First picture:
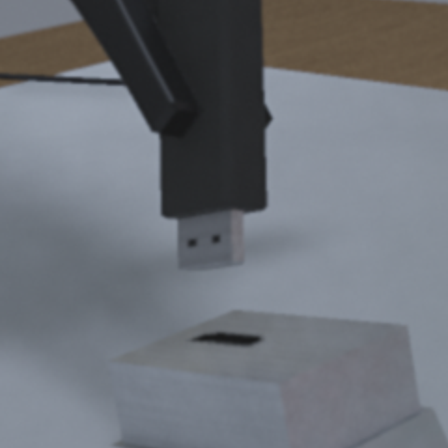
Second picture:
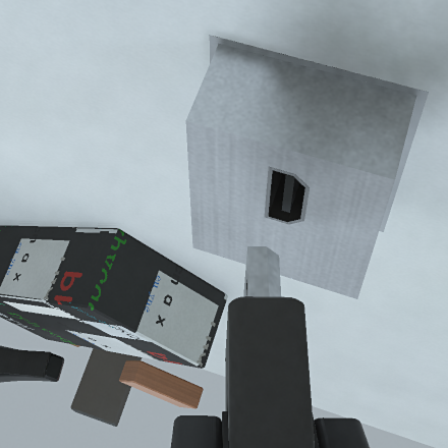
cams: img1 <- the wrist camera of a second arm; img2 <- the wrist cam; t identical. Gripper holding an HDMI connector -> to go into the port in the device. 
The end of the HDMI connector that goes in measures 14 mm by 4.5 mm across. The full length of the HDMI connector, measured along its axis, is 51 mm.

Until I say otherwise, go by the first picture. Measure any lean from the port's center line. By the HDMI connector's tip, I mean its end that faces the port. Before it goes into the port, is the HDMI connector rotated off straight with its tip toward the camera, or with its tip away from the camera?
It's rotated with its tip toward the camera.
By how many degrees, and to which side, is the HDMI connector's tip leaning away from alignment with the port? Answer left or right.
8.8 degrees, left
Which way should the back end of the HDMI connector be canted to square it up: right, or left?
It should be canted left.
